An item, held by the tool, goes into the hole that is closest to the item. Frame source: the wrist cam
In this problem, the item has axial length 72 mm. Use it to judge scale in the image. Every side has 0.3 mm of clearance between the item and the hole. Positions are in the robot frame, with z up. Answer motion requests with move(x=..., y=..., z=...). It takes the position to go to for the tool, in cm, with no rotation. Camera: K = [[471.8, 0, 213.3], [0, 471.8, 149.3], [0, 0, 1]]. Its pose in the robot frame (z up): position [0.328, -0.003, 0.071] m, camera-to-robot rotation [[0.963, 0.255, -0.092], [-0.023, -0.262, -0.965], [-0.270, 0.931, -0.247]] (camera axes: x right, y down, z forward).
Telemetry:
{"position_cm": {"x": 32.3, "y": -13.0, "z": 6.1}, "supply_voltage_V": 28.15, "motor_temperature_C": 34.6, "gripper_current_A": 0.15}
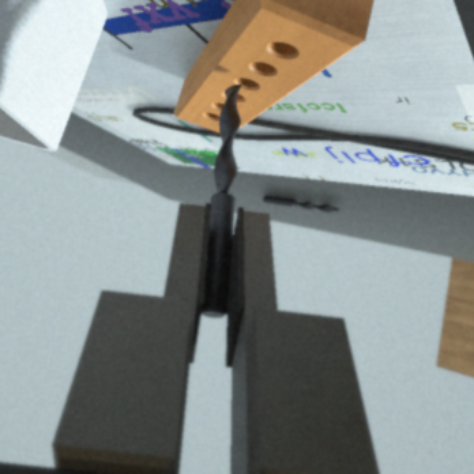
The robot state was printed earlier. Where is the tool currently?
{"x": 32.3, "y": -13.0, "z": 6.1}
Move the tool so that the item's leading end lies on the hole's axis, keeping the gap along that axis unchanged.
move(x=32.7, y=-13.3, z=6.1)
